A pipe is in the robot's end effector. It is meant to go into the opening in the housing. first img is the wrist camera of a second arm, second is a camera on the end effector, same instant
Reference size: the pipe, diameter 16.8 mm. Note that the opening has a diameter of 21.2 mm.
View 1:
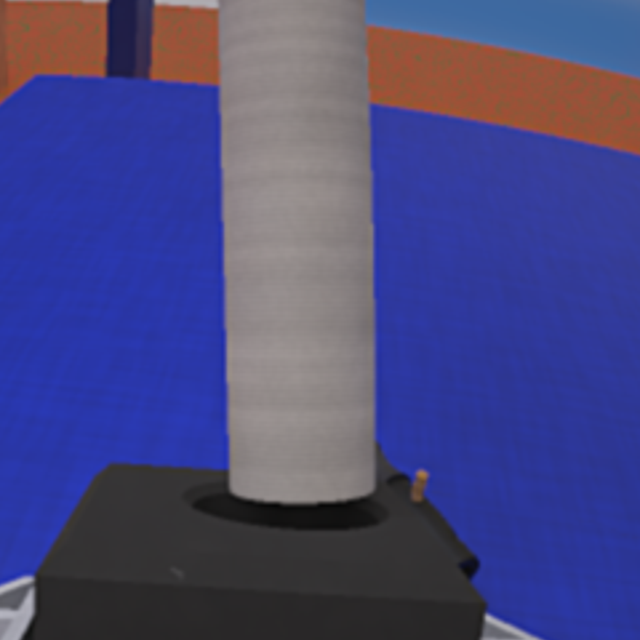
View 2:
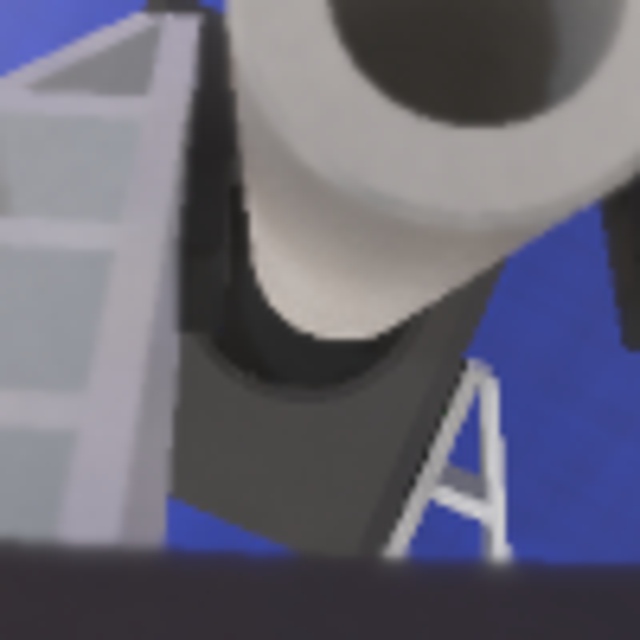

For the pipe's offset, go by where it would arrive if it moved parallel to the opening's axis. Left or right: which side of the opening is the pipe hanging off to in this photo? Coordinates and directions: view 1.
right
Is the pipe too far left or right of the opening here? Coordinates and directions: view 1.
right
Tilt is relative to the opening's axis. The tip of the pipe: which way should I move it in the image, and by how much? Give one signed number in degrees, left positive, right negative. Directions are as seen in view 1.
6°
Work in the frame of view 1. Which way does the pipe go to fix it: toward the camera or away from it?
Toward the camera, 4 mm.
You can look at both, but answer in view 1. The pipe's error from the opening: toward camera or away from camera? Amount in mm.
Away from camera, 4 mm.
